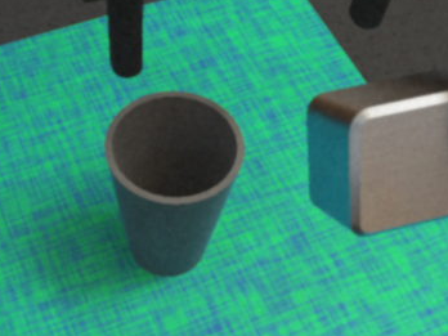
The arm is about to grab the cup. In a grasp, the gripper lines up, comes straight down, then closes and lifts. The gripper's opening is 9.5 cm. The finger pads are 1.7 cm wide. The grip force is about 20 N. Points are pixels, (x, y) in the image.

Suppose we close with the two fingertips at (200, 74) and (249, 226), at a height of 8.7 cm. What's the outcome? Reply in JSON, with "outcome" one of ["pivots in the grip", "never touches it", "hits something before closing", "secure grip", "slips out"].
{"outcome": "slips out"}
